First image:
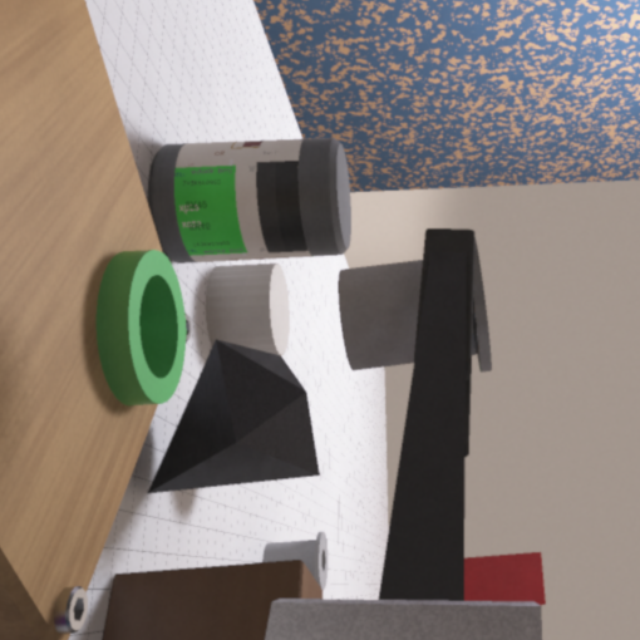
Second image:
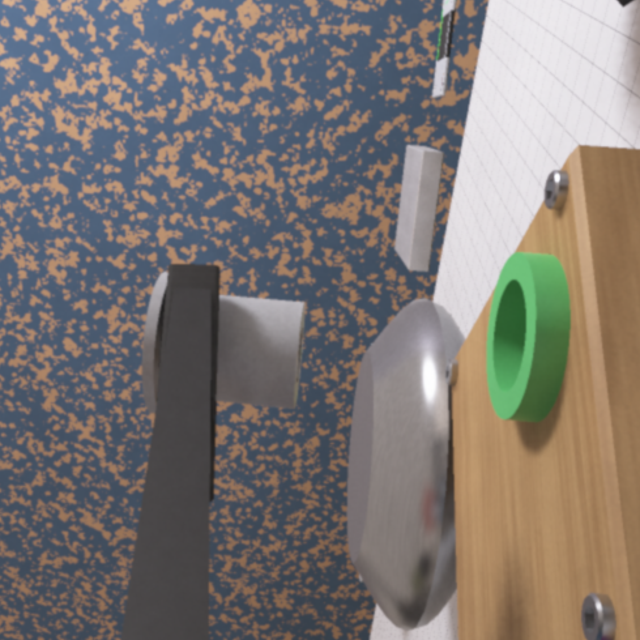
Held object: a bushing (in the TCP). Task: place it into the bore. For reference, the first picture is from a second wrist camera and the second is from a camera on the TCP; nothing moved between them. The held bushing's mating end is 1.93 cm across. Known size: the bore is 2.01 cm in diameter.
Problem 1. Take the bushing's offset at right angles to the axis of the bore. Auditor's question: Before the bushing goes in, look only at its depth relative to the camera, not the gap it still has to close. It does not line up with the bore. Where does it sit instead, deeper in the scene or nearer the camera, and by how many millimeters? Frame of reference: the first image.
Nearer the camera, 6.6 mm
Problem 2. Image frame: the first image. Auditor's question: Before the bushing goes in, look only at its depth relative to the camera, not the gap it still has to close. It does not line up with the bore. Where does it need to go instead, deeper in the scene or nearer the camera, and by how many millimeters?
Deeper in the scene, 6.6 mm
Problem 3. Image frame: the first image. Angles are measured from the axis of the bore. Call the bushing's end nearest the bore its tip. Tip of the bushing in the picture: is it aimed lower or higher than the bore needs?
lower
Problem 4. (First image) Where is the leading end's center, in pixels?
(347,320)
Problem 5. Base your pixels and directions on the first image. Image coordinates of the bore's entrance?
(160,326)
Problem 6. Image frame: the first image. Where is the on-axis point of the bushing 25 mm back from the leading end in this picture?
(478,303)
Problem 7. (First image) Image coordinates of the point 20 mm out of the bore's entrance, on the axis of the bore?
(265,320)
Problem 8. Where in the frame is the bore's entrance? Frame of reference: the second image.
(508,335)
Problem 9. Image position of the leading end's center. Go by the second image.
(299,355)
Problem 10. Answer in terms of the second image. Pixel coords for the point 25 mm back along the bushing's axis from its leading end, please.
(163,342)
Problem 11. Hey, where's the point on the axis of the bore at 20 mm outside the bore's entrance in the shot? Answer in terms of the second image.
(395,326)
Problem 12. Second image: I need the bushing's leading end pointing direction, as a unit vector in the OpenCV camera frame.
[0.99, 0.09, -0.11]
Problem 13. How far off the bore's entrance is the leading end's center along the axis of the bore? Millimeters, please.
36.7 mm
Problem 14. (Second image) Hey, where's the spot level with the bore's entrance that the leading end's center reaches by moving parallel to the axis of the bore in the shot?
(504,372)
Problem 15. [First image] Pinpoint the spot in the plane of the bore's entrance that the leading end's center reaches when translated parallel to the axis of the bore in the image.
(147,331)
